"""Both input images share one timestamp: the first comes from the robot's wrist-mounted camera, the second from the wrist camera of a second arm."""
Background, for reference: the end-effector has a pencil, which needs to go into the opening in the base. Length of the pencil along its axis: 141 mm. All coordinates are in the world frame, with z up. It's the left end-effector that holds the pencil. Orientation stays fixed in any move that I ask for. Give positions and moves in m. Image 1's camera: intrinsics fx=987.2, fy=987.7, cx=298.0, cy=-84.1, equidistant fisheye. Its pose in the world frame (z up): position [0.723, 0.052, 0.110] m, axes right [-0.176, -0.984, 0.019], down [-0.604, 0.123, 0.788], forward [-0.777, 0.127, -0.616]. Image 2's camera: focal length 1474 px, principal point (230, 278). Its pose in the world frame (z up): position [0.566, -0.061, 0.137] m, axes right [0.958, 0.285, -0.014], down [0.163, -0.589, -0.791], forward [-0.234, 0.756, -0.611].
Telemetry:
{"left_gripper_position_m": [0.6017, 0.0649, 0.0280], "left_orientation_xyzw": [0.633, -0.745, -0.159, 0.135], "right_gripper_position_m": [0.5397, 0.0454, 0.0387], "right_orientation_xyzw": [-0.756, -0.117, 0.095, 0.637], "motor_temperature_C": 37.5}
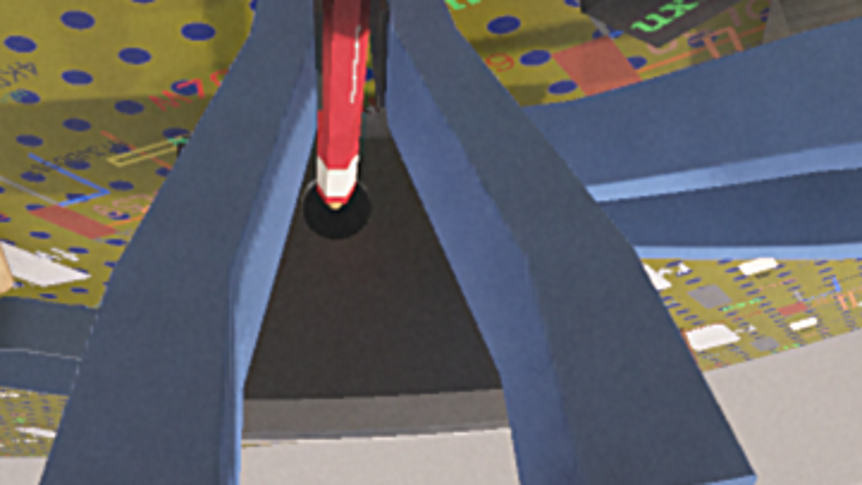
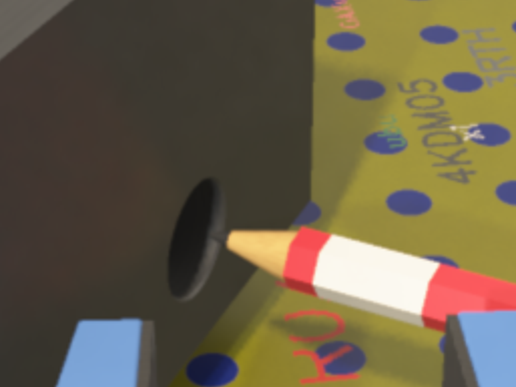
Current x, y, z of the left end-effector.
[0.6017, 0.0649, 0.0280]

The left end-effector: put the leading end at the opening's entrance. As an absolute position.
[0.6000, 0.0647, 0.0271]

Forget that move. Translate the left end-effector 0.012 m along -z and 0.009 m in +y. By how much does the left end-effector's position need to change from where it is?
[0.0000, 0.0090, -0.0120]
